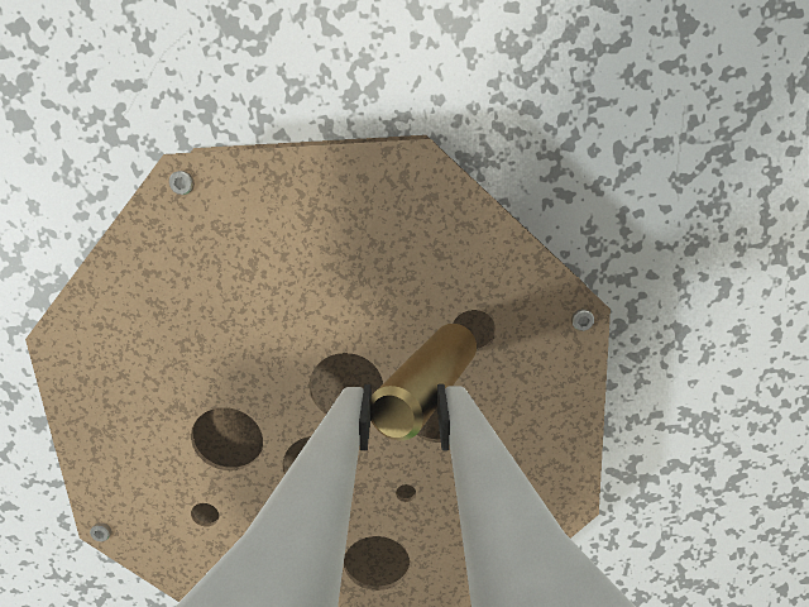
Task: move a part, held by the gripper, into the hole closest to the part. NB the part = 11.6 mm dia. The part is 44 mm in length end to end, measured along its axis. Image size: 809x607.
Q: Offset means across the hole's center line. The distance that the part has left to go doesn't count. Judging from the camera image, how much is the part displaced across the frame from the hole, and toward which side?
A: 5 mm toward the left
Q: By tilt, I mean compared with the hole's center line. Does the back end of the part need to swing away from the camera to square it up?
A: Yes
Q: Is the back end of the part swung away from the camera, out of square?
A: No
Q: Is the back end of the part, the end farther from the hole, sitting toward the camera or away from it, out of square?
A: Toward the camera
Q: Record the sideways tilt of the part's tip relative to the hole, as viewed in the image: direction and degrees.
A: Right, 20°
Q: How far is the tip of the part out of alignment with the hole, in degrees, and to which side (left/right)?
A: 20 degrees, right
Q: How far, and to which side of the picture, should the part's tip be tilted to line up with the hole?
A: 20° to the left
